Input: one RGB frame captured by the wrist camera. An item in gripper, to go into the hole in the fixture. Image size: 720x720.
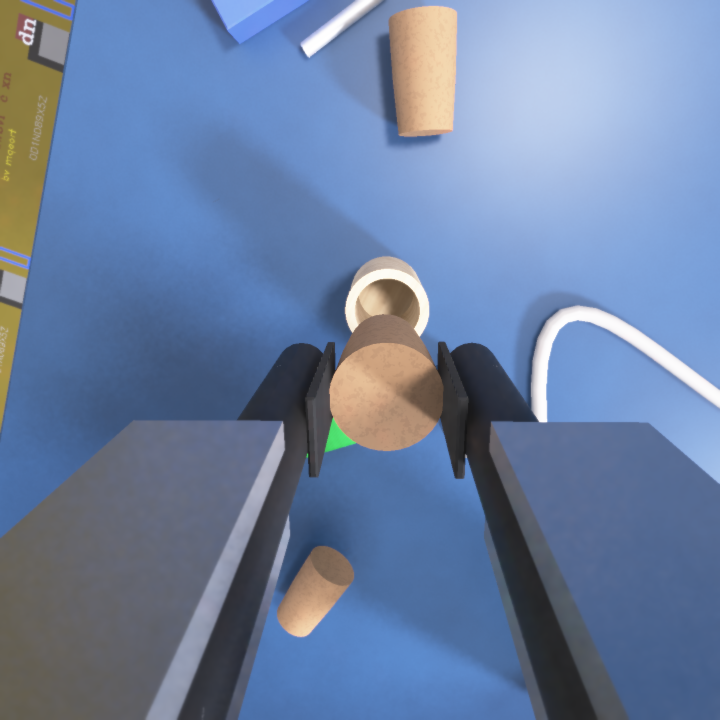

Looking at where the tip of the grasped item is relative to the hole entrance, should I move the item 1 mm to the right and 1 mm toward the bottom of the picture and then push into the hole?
No. That move goes the wrong way. Move the item 1 mm to the right and 1 mm toward the top of the picture. Then push it straight in.

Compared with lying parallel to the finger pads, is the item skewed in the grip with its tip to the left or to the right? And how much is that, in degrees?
Left, 1 deg

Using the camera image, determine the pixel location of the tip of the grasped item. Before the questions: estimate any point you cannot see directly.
[384, 349]

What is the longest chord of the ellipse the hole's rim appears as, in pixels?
65 px

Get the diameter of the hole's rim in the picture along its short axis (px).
64 px

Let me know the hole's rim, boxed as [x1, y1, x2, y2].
[354, 278, 419, 342]

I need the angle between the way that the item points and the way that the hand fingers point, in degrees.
1 deg

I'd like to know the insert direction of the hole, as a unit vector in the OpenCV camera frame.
[0.02, -0.30, 0.95]

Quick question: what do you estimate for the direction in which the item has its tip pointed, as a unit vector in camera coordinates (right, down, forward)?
[0.02, -0.29, 0.96]

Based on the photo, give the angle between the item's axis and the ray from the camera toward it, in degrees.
16 deg

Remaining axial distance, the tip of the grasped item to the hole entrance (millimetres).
Can't tell exactly when looking along the axis: roughly 43 to 64 mm. A side view would help.

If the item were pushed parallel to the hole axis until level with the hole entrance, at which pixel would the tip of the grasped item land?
[383, 315]

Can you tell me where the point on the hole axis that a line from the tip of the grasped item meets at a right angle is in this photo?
[389, 344]

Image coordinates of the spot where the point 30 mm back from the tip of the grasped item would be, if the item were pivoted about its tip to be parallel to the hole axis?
[385, 385]
